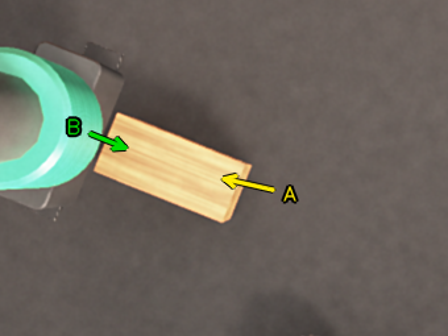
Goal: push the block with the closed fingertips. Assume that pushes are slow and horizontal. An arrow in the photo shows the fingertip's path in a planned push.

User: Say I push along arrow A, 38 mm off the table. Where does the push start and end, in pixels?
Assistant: From (272, 189) to (224, 178)

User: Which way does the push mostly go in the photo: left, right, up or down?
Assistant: left

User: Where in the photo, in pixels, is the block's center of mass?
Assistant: (175, 167)

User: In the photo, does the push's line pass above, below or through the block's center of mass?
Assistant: Through it

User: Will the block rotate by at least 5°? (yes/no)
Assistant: no
